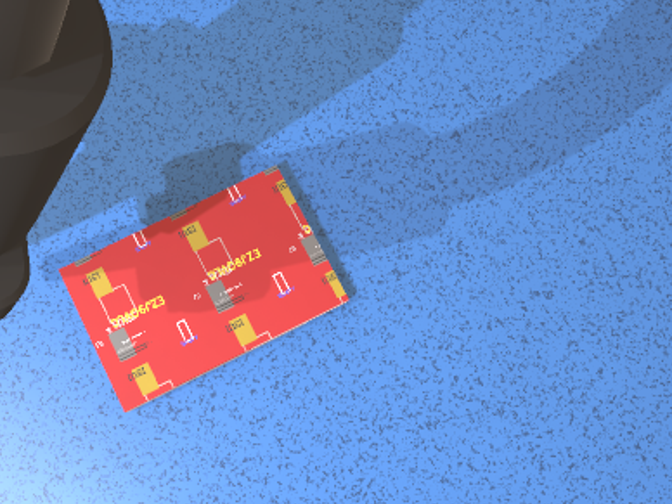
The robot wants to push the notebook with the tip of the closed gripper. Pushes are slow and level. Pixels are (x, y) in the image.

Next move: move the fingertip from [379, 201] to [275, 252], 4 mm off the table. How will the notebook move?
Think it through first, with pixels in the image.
In the image, it goes mostly left.
The center of mass is at [203, 286].
The push's line passes through the center of mass.
Pushing left, through the center of mass, slides it with almost no turn.
Answer: It slides along with almost no turn.
